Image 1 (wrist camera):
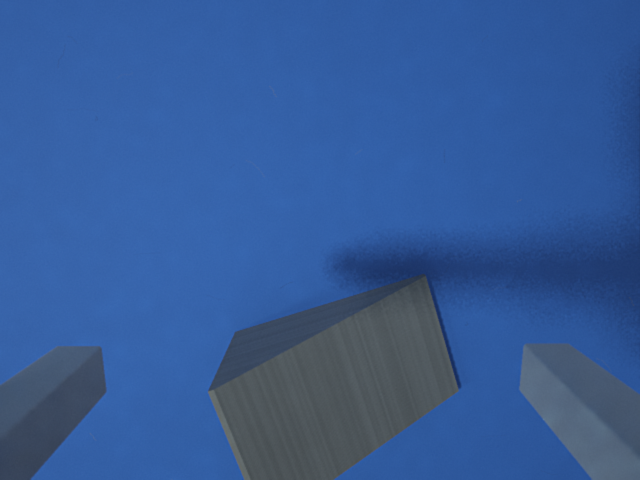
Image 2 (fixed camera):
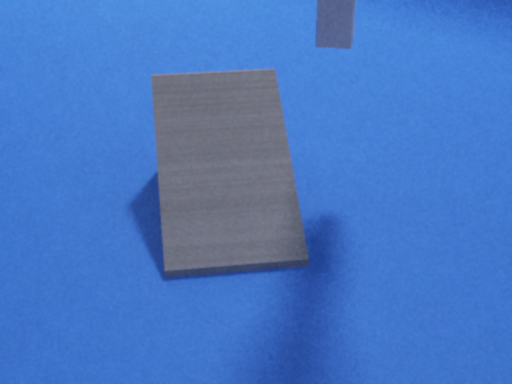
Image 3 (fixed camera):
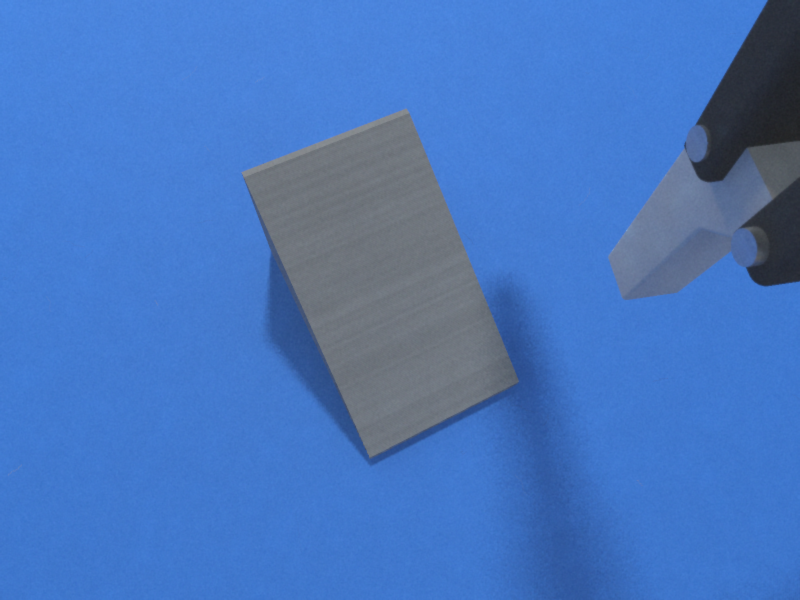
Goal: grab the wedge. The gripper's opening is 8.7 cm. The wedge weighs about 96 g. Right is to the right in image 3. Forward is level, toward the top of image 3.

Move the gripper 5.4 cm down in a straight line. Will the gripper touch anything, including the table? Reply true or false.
false
